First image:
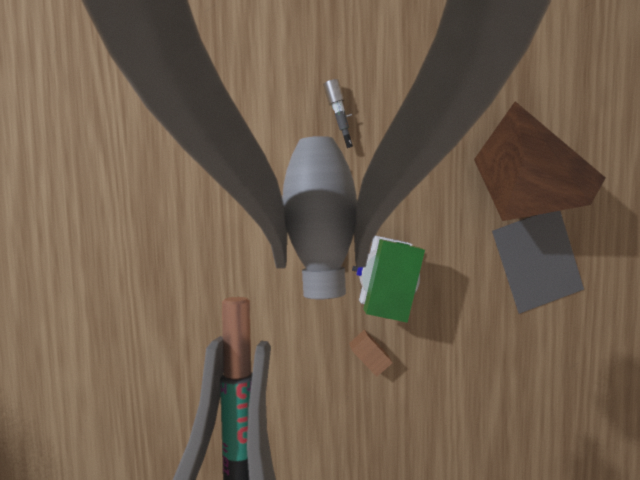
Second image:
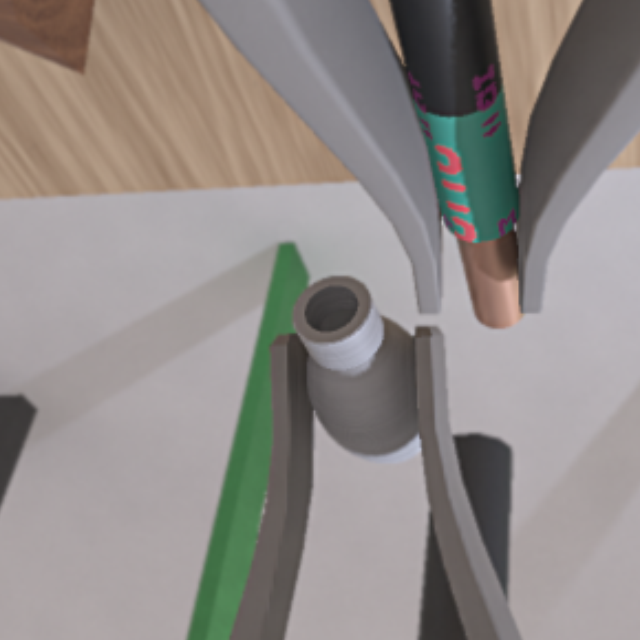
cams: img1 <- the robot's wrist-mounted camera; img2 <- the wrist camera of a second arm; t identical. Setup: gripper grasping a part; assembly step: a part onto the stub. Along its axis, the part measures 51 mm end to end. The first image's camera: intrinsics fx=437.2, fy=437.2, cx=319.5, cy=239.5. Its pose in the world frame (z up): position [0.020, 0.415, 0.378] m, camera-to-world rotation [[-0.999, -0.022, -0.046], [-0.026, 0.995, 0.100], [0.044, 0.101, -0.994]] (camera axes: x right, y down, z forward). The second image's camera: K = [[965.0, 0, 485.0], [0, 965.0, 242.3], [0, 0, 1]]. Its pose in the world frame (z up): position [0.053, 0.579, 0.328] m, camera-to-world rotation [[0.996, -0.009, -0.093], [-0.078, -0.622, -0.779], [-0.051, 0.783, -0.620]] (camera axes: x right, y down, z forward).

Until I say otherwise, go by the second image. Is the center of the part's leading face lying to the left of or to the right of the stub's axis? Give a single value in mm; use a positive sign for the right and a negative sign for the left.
-26.7
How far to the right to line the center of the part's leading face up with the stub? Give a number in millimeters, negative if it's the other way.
+26.7
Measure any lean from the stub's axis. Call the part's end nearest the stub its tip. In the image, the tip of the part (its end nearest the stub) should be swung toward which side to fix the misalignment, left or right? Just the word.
right
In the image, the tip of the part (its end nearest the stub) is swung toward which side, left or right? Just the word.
left
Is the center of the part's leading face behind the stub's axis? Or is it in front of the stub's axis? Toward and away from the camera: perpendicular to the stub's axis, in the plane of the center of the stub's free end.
Behind
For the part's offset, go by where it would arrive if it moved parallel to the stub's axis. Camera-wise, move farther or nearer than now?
Nearer
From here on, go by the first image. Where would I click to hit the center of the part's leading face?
(324, 295)
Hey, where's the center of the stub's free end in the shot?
(235, 298)
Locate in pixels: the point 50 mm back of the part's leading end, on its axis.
(316, 141)
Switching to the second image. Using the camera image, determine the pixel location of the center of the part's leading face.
(331, 308)
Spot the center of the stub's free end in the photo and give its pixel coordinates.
(500, 308)
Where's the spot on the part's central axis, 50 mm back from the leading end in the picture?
(399, 435)
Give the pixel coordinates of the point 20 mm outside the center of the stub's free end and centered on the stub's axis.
(511, 368)
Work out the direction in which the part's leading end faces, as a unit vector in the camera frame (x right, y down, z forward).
[-0.16, -0.59, -0.79]
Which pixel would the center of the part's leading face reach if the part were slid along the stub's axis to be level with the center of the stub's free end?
(330, 307)
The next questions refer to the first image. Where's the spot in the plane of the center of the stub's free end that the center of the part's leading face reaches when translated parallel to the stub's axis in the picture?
(324, 296)
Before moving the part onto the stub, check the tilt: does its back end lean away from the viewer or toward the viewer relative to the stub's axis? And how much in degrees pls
Away, 0.4 deg
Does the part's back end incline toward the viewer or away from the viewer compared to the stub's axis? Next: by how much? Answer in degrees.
Away, 0.4 deg
